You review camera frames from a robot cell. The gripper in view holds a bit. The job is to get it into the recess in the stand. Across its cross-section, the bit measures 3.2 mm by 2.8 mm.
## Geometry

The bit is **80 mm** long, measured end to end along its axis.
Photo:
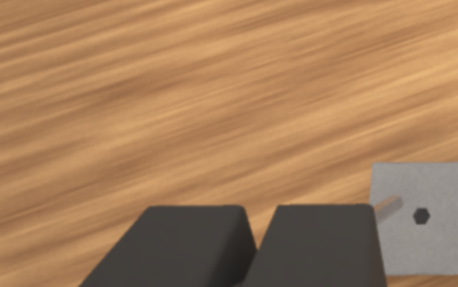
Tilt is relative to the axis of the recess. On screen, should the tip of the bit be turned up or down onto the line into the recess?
down
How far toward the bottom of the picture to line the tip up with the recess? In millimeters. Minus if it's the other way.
2.0
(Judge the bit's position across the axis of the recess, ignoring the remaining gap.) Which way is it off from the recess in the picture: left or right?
Left
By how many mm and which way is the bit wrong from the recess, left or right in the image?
1.7 mm left
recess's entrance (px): (421, 215)
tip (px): (395, 202)
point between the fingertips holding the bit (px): (279, 275)
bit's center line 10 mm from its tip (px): (384, 210)
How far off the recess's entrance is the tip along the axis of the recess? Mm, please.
Unclear from nearly end-on: about 7 to 24 mm. A side view would help.
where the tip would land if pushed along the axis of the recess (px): (414, 206)
